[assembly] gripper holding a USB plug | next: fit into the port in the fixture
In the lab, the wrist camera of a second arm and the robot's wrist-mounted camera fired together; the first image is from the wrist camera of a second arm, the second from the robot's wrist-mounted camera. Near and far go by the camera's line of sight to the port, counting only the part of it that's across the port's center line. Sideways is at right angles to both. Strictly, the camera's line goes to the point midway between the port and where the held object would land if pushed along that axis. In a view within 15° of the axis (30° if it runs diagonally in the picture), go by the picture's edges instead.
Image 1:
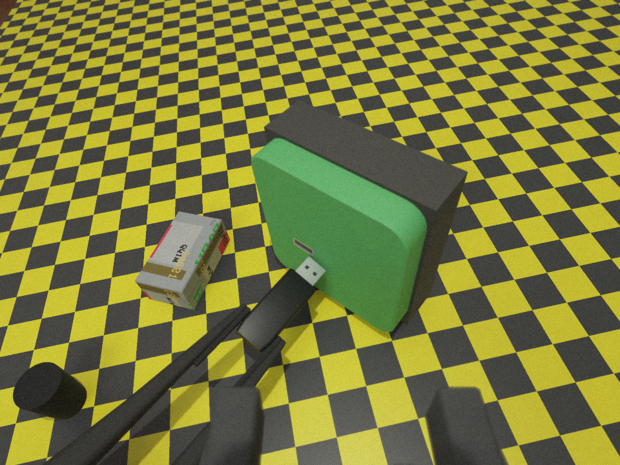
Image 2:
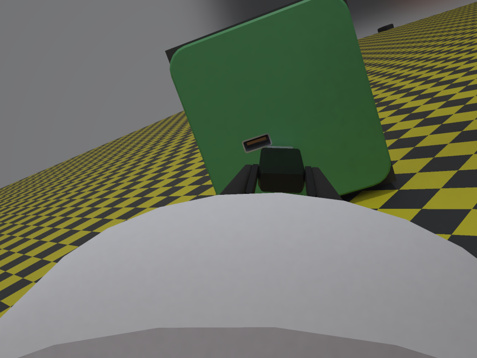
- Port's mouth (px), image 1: (303, 247)
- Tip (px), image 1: (316, 264)
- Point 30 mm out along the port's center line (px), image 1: (264, 286)
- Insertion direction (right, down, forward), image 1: [0.64, -0.64, 0.43]
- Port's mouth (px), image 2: (256, 143)
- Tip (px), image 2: (280, 150)
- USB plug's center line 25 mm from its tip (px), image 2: (280, 163)
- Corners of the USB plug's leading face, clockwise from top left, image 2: (267, 145), (292, 146), (292, 155), (267, 154)
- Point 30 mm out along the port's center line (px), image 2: (252, 158)
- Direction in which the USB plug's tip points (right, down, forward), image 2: [0.07, -0.28, 0.96]
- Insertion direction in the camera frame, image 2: [0.10, -0.28, 0.95]
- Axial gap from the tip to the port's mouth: 1.2 mm
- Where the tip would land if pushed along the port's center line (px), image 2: (280, 150)
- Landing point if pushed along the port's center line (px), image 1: (318, 262)
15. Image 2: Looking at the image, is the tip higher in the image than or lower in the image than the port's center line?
Lower
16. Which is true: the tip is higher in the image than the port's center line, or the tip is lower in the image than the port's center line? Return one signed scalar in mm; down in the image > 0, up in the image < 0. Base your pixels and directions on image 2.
3.1
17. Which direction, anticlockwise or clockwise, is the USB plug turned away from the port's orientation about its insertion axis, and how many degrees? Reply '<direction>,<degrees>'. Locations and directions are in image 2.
clockwise,20
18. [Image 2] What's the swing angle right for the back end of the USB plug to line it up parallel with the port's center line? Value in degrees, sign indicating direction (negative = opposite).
-1
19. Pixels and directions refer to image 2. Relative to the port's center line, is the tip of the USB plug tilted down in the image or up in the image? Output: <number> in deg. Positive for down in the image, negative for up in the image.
0
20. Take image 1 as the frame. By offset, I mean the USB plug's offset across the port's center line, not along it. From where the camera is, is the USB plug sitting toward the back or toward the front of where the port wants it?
back
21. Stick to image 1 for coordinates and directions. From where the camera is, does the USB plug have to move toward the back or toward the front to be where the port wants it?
front
